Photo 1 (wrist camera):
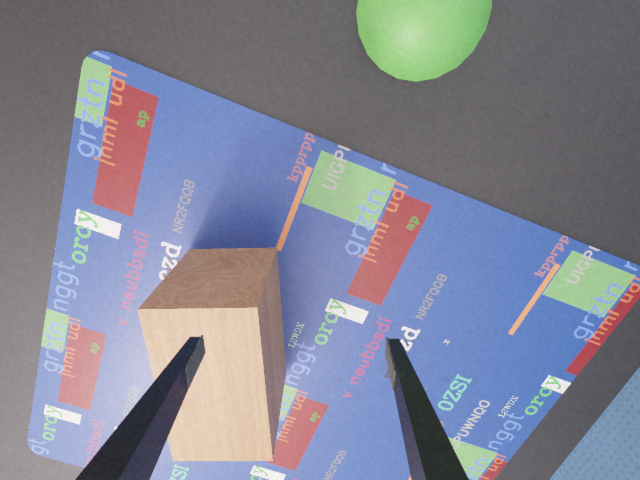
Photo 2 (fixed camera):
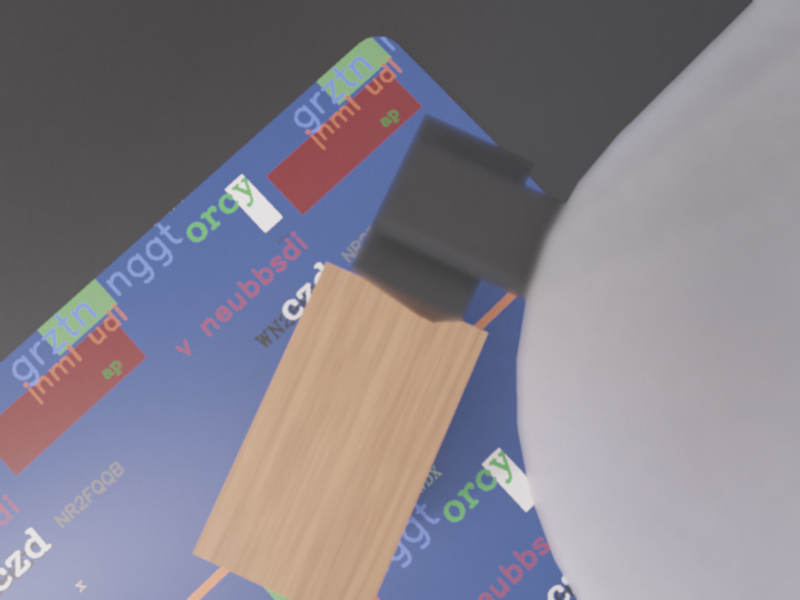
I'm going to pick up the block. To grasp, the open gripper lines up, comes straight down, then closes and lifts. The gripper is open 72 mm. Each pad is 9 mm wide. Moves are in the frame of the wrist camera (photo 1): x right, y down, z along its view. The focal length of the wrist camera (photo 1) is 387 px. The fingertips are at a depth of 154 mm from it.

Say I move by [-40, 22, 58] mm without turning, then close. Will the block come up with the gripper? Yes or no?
Yes
